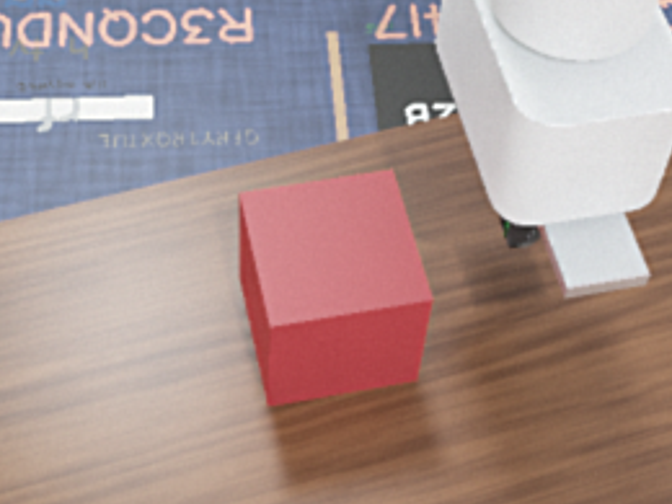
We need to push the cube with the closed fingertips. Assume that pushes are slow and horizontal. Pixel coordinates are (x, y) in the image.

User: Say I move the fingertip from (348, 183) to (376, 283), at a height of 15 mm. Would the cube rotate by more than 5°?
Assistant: Yes.

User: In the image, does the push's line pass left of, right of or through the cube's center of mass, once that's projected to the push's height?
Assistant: Right of it

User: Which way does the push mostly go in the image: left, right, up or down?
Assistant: down
